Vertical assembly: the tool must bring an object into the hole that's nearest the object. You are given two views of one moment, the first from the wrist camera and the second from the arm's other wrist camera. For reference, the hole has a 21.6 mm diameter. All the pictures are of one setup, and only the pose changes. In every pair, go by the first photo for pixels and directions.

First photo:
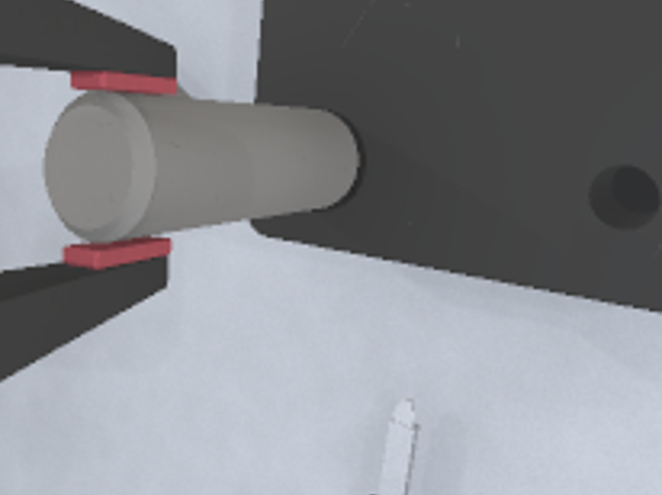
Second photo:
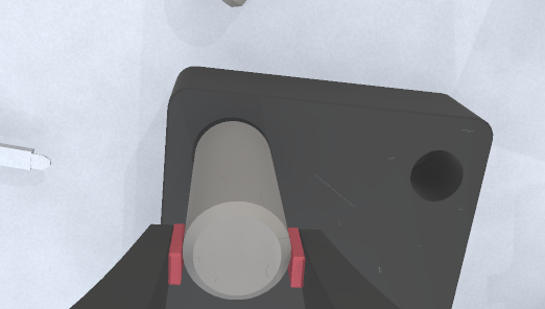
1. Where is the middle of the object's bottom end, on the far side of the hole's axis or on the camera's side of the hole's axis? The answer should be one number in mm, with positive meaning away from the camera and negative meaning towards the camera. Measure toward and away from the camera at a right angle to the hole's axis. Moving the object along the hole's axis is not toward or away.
0.1

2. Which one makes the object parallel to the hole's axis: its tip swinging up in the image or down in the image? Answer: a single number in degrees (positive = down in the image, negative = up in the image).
0

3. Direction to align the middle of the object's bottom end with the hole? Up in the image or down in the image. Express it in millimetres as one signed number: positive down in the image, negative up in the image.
0.3
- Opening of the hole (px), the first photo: (318, 160)
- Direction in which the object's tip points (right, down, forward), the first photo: [0.51, 0.05, 0.86]

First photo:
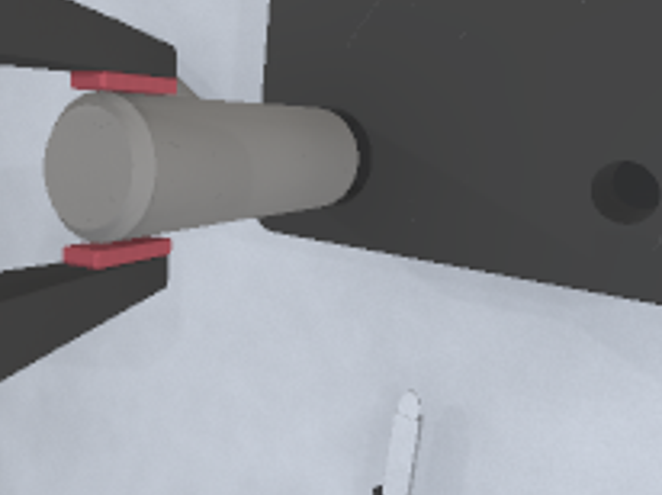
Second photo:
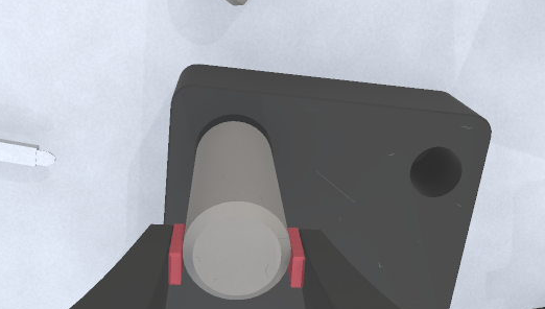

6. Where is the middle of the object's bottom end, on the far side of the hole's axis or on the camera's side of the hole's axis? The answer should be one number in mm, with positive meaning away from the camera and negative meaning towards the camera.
0.0

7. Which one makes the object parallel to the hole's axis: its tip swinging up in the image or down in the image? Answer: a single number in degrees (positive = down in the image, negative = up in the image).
0

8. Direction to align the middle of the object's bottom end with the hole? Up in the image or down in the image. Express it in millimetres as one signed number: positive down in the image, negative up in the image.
0.0
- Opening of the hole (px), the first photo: (325, 156)
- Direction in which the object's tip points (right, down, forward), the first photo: [0.51, 0.04, 0.86]

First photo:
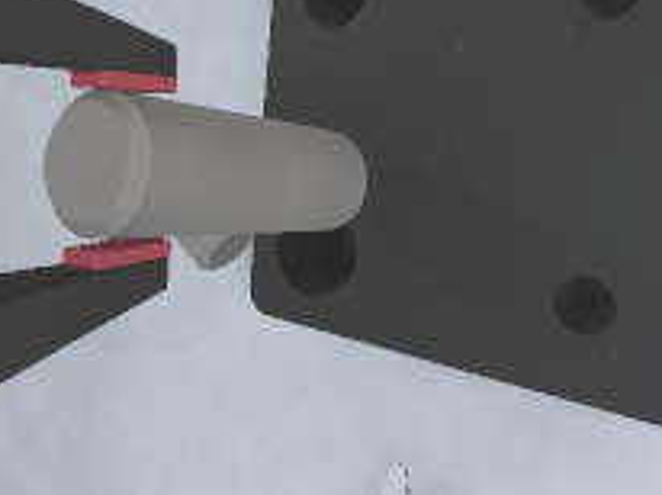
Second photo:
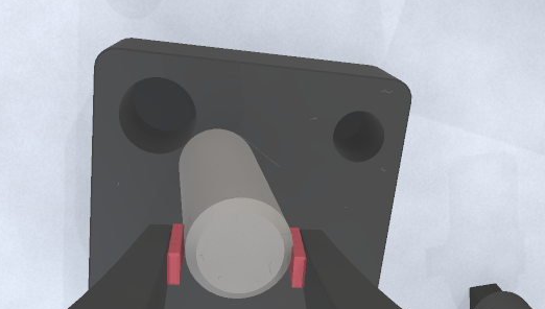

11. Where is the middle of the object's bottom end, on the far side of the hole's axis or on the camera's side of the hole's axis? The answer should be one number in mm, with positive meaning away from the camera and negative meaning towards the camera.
-13.7

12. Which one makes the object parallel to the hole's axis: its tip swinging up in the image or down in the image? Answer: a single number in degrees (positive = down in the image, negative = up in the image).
-5

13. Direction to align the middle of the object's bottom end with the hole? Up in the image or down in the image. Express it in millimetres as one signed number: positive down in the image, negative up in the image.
14.0
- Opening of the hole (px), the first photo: (314, 249)
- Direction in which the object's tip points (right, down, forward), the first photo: [0.55, 0.13, 0.83]

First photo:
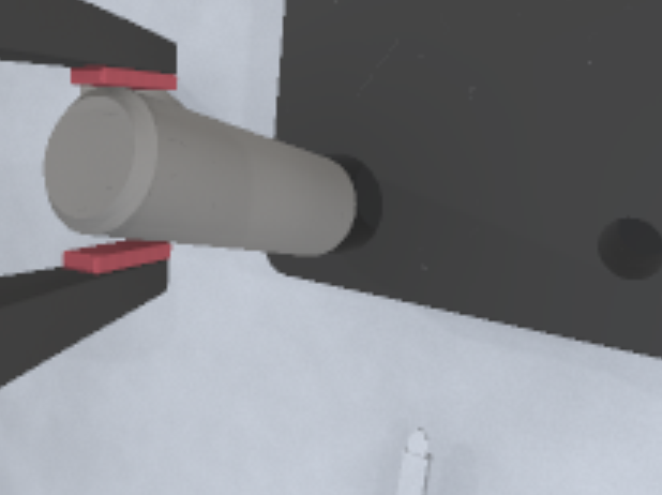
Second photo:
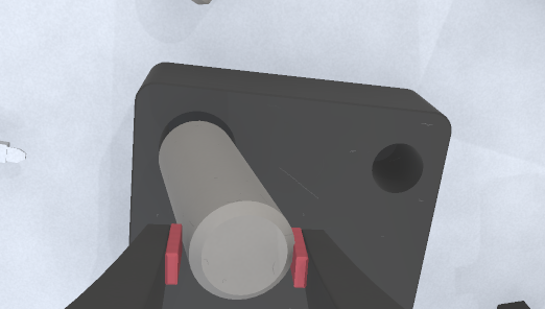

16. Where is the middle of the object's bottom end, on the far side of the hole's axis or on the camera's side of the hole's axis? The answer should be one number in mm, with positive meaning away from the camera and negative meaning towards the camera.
0.6

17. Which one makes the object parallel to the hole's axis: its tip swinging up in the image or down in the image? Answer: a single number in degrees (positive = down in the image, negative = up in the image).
-10

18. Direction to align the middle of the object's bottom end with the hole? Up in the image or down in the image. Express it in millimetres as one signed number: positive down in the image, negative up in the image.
0.1
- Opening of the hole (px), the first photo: (336, 203)
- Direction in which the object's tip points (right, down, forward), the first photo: [0.50, 0.22, 0.83]
